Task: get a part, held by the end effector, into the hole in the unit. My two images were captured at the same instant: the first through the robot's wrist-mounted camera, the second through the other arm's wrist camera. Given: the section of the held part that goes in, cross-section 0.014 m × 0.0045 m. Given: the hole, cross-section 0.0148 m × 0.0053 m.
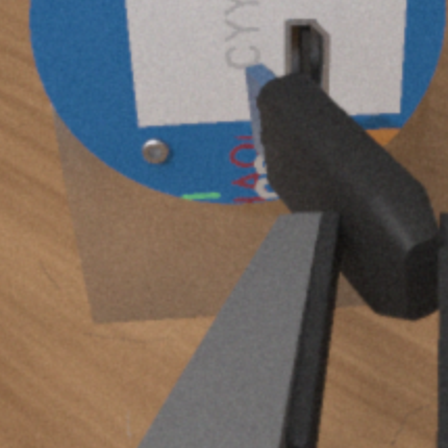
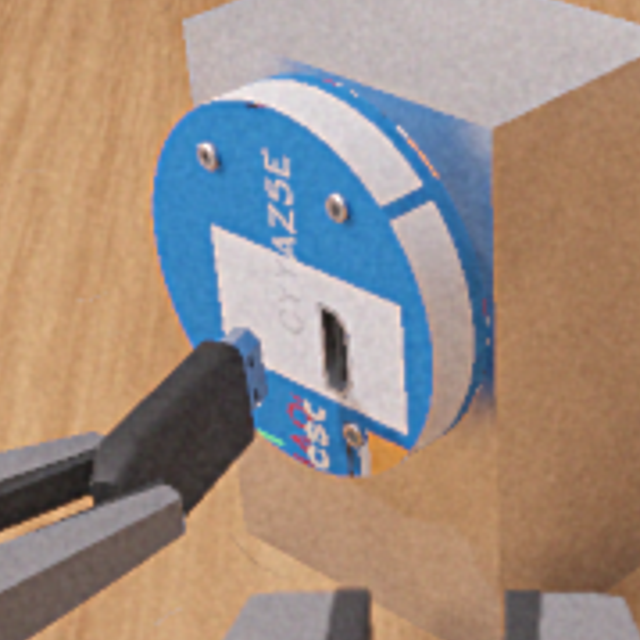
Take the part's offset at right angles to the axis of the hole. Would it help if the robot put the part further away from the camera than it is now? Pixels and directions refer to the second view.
No

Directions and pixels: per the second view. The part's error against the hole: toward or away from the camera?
Away

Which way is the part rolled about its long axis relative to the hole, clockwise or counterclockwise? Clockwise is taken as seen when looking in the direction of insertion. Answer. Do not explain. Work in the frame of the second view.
counterclockwise

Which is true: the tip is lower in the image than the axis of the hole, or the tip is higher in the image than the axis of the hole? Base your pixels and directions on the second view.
higher

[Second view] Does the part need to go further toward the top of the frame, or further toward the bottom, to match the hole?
Further toward the bottom

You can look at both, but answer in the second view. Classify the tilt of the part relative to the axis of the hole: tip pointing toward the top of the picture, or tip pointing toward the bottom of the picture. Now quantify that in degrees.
up, 12°

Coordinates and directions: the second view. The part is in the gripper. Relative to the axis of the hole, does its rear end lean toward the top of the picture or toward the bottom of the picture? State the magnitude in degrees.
down, 12°

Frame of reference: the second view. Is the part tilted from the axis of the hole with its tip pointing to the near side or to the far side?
far side

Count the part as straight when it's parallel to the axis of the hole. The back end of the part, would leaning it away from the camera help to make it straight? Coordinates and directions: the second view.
Yes
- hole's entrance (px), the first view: (307, 65)
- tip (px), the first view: (262, 104)
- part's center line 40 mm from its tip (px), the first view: (396, 249)
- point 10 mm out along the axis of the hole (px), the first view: (312, 96)
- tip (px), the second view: (252, 365)
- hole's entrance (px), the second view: (335, 352)
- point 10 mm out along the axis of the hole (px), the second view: (292, 377)
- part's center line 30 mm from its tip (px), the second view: (165, 458)
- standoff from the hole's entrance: 11.5 mm
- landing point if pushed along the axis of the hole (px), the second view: (303, 337)
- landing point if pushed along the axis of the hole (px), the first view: (259, 68)
